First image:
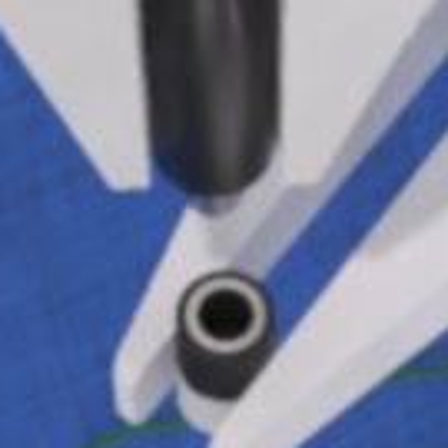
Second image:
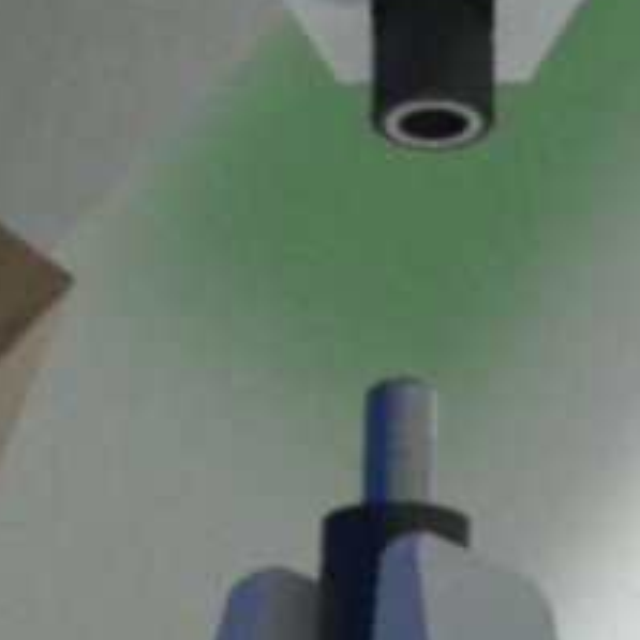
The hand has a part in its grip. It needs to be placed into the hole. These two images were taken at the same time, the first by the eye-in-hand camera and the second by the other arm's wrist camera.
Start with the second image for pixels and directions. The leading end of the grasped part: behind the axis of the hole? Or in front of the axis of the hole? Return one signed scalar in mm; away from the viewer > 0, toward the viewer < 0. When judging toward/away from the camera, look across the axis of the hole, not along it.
-1.4

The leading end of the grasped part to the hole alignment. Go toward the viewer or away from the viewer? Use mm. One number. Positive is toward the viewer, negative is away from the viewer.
-1.4

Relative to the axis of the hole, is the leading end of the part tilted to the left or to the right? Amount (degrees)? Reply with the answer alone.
right, 1.2°

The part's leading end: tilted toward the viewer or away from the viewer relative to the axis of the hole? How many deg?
away, 0.1°
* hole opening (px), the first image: (225, 315)
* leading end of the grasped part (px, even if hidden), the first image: (214, 194)
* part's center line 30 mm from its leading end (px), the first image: (211, 35)
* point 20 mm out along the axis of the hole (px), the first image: (227, 236)
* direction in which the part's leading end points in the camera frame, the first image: [-0.02, 0.46, 0.89]
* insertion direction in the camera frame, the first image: [-0.04, 0.44, 0.90]
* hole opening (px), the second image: (433, 124)
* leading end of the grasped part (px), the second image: (400, 385)
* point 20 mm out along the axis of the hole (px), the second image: (434, 347)
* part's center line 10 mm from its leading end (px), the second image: (397, 511)
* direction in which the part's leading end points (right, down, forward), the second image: [0.00, -0.87, 0.50]
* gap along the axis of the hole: 23.7 mm
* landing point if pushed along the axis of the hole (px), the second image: (401, 116)
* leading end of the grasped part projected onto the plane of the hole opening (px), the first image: (213, 290)
